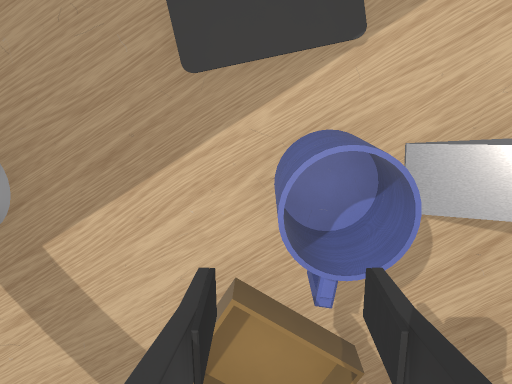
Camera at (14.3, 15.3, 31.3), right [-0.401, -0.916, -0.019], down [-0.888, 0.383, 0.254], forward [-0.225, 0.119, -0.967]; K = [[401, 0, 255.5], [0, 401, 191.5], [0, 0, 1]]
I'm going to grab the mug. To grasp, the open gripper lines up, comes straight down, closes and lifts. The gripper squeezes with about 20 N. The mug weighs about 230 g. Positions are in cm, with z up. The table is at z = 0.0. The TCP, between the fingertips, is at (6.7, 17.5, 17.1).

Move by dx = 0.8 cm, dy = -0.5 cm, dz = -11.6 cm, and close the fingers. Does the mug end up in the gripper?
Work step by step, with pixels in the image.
Open fingertips: (238, 193) and (325, 193)
Their height above the table: 5.5 cm
Way in: clear.
The fingers overlap it by 3.0 cm from their tips.
Width at the pads: 0.7 cm
Once gripped, the pads press on it about 10° from head-on.
Weight: about 230 g
Center of mass: (333, 202), 4.1 cm horizontally from the middle of where it's gripped
The pads can hold that.
Answer: Yes.
